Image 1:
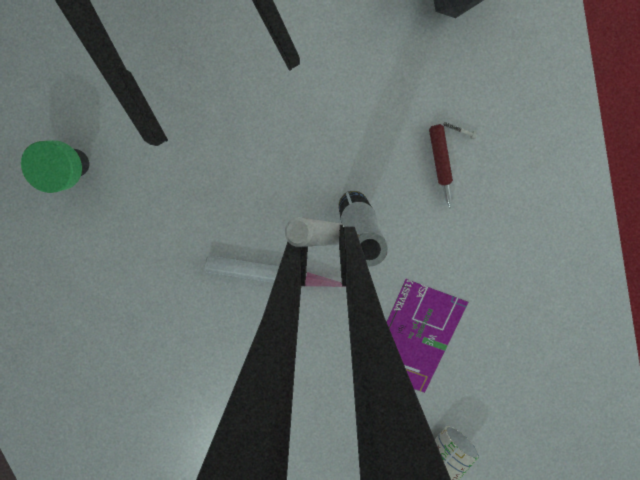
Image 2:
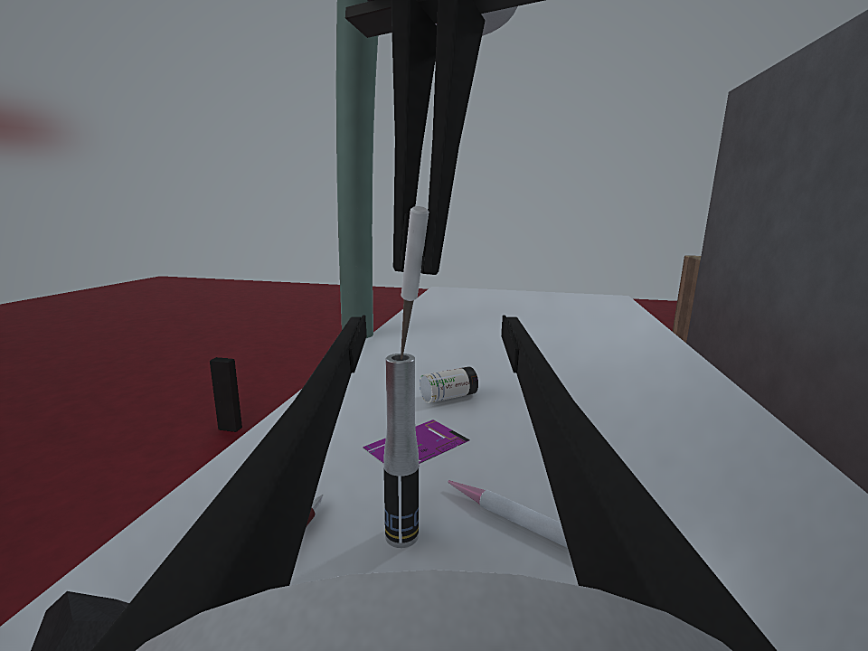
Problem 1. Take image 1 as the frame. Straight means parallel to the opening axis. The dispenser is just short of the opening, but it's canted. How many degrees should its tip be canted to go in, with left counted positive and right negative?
+10°
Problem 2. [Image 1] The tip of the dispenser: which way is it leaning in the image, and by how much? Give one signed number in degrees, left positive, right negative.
-10°
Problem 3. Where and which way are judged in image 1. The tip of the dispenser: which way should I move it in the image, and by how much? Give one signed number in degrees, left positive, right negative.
10°
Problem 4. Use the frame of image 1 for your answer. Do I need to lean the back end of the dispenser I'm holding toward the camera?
No.
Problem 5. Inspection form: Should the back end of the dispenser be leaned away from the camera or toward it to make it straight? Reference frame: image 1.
The back end should be leaned 19° away from the camera.
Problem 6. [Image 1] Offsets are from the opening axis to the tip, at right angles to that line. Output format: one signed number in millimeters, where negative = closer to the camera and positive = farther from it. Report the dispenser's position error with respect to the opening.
-9.1
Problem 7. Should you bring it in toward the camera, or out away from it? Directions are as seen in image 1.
Out away from it
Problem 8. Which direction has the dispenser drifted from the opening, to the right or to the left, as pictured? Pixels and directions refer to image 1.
It has drifted to the left.
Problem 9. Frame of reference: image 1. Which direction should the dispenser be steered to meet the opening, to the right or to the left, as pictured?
It should be steered to the right.
